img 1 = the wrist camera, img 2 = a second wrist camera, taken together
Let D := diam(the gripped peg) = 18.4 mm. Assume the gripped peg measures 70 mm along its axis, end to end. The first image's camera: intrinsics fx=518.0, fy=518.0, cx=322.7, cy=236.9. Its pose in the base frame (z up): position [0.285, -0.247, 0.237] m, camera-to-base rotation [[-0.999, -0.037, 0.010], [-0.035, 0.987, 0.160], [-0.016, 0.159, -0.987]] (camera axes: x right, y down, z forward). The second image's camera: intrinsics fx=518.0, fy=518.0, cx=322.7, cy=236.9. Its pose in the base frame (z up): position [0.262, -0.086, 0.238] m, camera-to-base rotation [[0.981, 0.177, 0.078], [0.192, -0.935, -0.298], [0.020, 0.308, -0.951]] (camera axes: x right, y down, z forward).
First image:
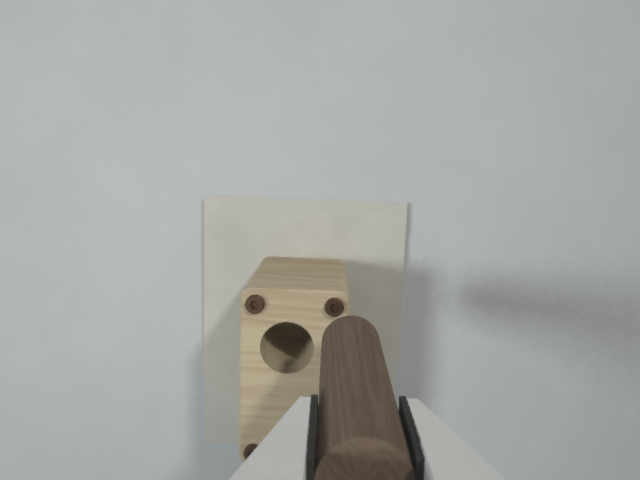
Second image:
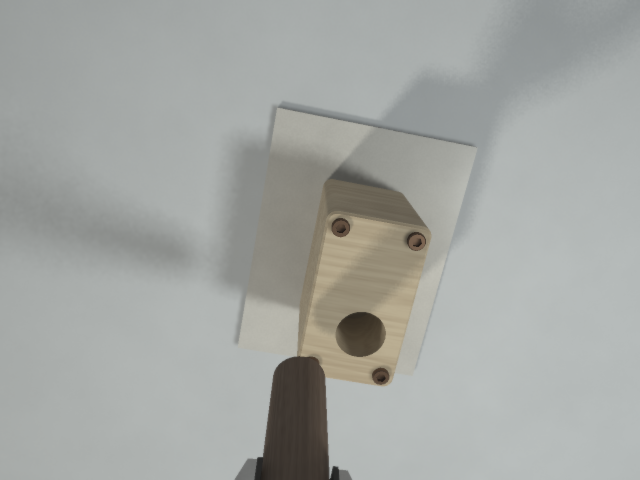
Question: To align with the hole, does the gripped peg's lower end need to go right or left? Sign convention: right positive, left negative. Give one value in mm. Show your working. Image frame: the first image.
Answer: Leading end at [350, 343], hole at [286, 348]
Gap along the axis ≈ 20.5 mm
Pushed straight in, it lands at [348, 322]
Its miss has a component of 59.4 px right
Scale that way ≈ 2.81 px/mm
Offset = 59.4 / 2.81 = 21.1 mm
Final answer: -21.1
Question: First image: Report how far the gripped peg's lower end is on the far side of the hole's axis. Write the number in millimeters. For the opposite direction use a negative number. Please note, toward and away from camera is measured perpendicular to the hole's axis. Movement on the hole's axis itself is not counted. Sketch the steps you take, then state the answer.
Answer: The first image: leading end at [350, 343], hole at [286, 348]
The second image: leading end at [299, 379], hole at [360, 334]
Let g be the gap along the axis, d the offset away from the first image's camera, and s the offset to the right in the first image
s ≈ 21.2 mm
In the first image it looks -5.7 mm out along the axis: 0.37 g + 0.92 d - 0.14 s = -5.7
In the second image it looks 11.4 mm out along the axis: 0.49 g - 0.8 d - 0.35 s = 11.4
Solving: g = 20.3 mm, d = -11.1 mm
Final answer: -11.1
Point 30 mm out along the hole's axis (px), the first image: [278, 385]
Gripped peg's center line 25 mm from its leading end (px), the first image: [354, 377]
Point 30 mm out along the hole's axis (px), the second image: [368, 379]
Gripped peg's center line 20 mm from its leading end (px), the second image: [297, 415]
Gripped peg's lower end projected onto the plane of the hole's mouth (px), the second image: [300, 349]
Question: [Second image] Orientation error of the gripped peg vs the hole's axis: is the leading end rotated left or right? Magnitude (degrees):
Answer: 0°
